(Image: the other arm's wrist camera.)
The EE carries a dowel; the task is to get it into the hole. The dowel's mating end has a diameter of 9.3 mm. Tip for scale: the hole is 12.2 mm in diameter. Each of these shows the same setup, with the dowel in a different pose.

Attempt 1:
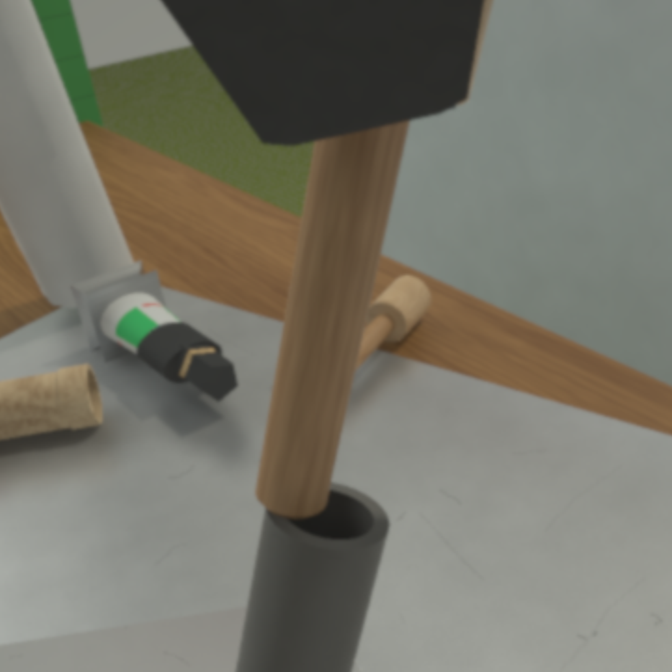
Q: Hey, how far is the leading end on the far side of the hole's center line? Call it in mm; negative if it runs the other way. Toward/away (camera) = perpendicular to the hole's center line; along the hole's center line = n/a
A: 0.1
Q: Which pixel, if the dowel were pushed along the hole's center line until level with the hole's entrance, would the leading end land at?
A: (289, 504)

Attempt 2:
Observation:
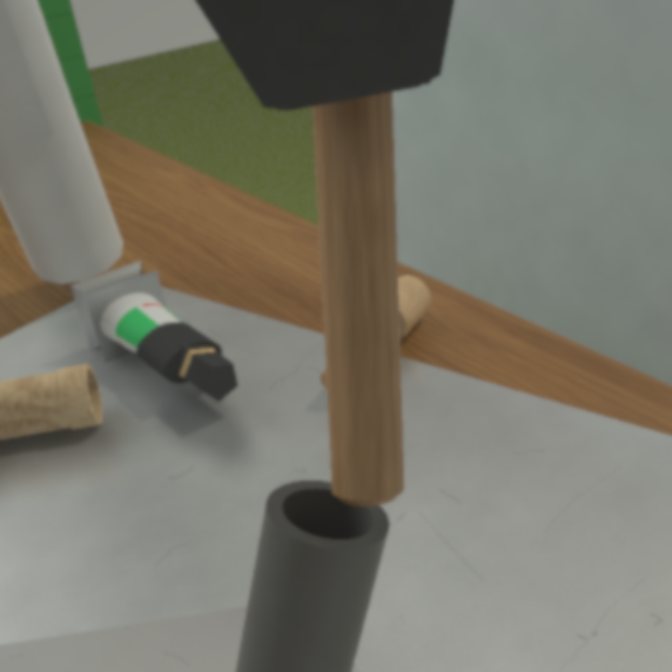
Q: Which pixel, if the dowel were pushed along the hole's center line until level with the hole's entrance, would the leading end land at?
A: (362, 520)

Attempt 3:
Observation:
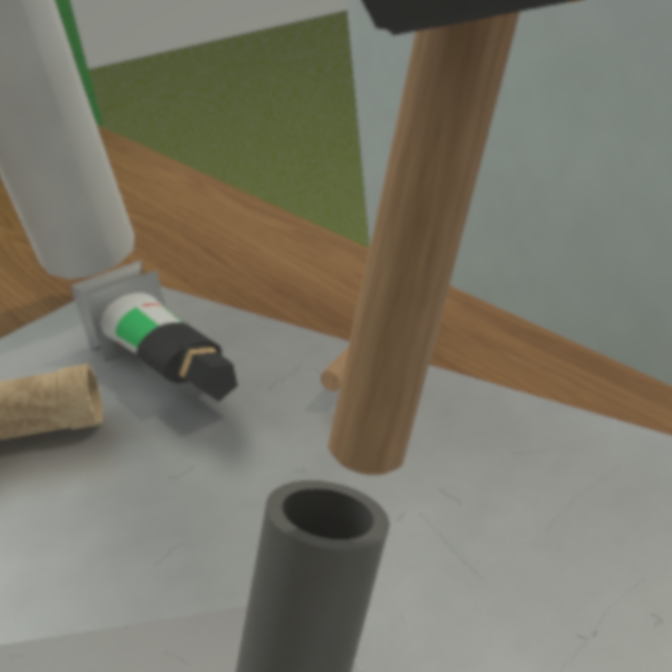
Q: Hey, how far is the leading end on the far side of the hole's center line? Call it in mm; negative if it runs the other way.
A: -4.6
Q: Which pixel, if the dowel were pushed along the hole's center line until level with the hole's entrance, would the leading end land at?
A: (346, 536)

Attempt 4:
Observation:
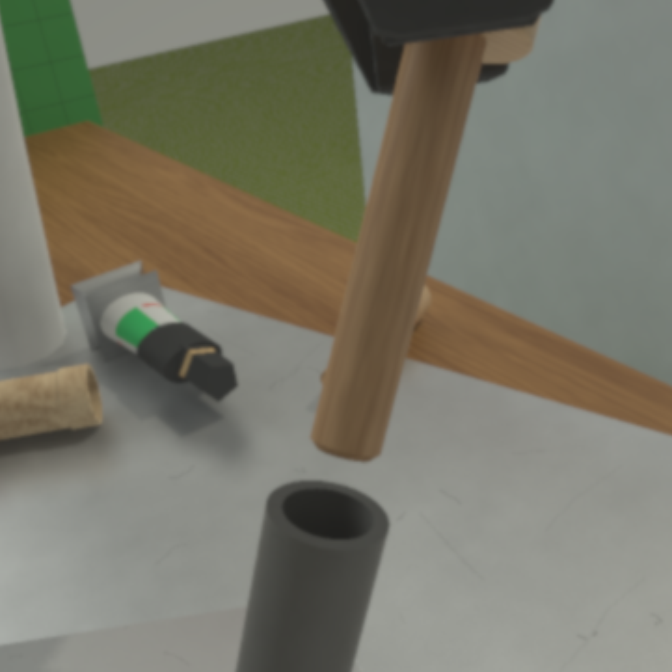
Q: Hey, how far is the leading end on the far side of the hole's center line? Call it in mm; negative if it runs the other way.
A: 1.6
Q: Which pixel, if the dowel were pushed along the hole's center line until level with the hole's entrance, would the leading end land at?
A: (331, 507)

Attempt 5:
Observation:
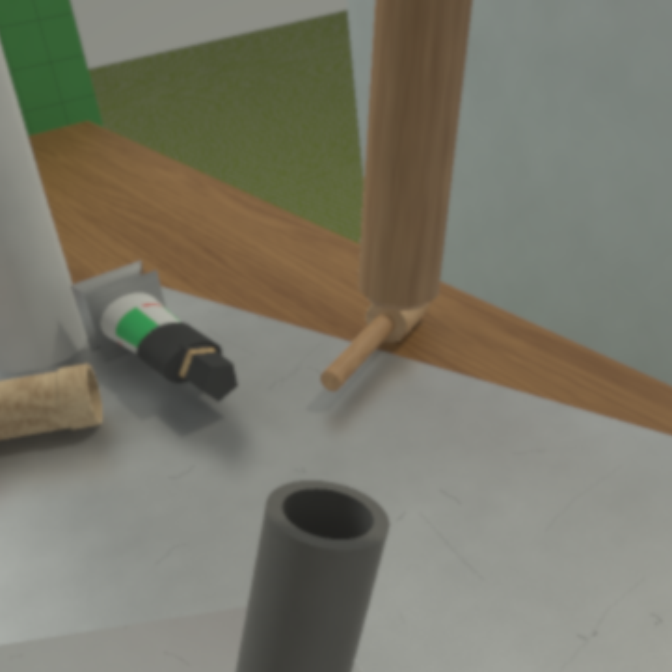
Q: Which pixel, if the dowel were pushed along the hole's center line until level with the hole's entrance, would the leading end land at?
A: (346, 516)
